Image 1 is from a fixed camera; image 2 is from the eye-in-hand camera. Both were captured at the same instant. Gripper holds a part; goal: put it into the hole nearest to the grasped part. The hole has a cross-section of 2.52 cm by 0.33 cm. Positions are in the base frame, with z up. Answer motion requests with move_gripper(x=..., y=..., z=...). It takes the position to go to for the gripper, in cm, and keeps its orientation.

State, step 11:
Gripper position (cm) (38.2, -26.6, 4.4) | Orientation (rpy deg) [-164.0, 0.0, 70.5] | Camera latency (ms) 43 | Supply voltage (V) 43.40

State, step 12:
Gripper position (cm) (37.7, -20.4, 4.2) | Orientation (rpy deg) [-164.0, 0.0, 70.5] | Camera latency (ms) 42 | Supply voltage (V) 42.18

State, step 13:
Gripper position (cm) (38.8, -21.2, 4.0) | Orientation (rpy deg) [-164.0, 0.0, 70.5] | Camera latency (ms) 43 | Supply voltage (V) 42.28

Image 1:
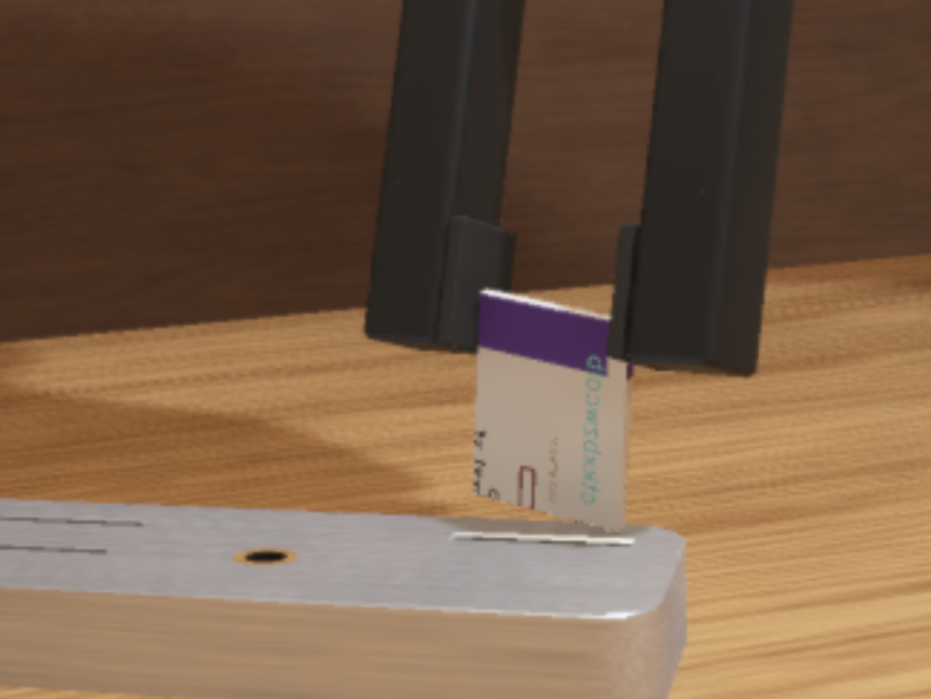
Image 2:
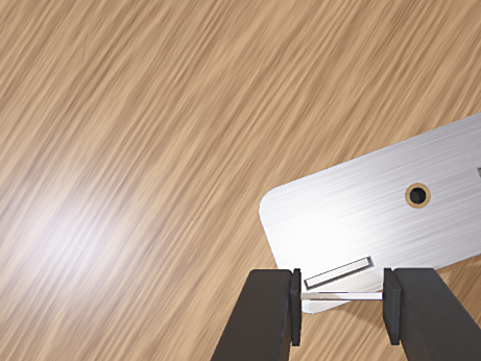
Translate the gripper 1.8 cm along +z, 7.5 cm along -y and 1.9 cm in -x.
move_gripper(x=36.9, y=-28.7, z=5.8)
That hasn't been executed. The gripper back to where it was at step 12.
move_gripper(x=37.7, y=-20.4, z=4.2)
